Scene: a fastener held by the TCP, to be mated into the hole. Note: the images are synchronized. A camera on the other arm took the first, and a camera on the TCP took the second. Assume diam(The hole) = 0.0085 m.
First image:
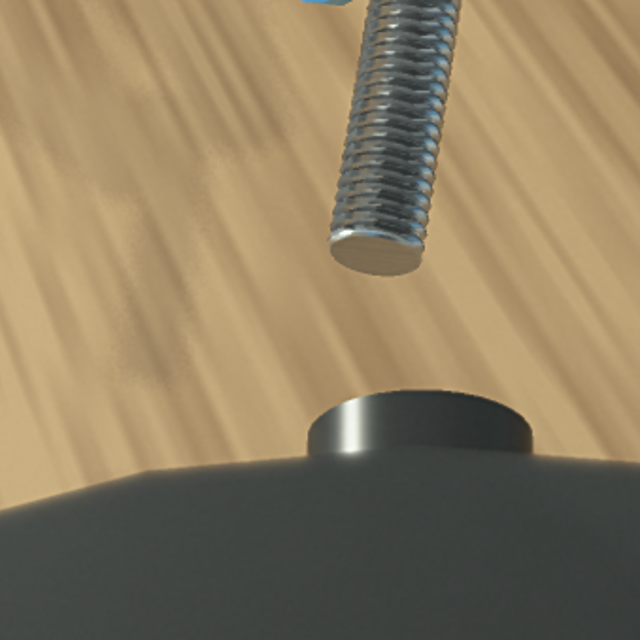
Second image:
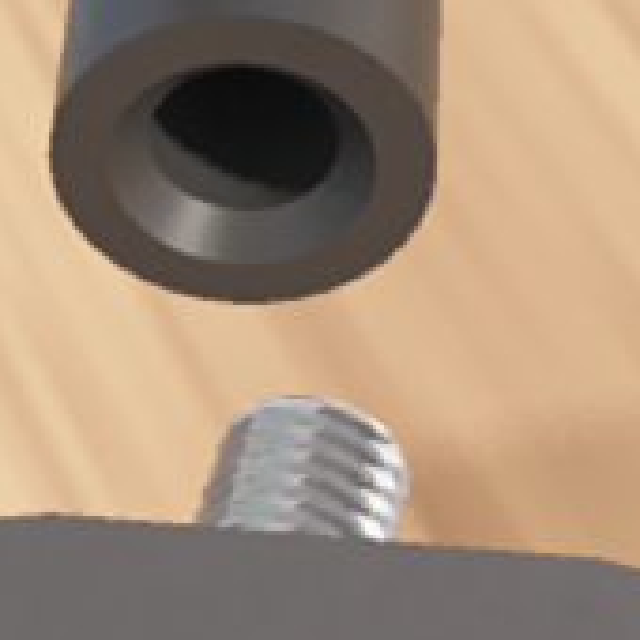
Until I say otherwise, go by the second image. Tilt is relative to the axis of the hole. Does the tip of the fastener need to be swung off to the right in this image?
No.
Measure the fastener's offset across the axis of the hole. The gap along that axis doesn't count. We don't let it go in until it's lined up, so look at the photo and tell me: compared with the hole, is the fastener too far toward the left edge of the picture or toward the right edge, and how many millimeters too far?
Toward the right edge, 4 mm
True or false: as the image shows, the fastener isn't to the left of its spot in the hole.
True
